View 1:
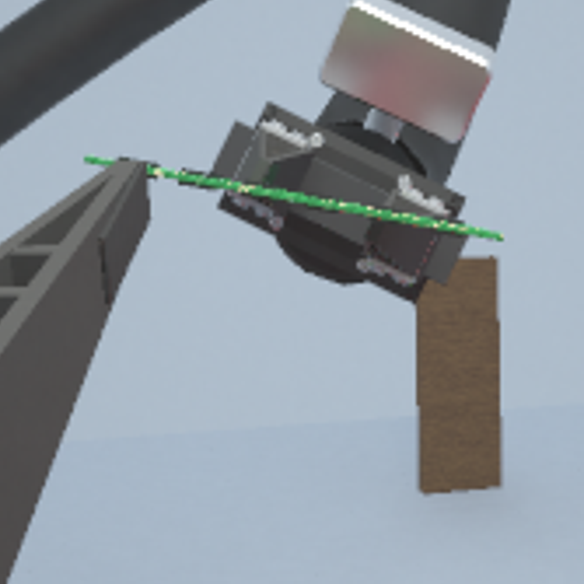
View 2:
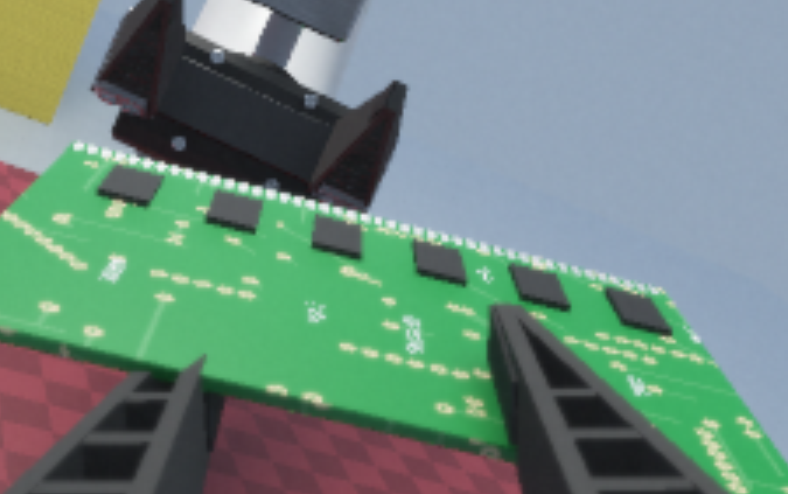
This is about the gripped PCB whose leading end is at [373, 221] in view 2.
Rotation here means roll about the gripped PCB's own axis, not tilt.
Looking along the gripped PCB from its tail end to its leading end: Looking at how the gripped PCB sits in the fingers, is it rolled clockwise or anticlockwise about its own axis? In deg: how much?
clockwise, 15 degrees
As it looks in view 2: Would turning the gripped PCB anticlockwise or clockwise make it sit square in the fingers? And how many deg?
anticlockwise, 15 degrees
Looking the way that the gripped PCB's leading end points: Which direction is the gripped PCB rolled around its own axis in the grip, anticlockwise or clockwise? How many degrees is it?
clockwise, 15 degrees
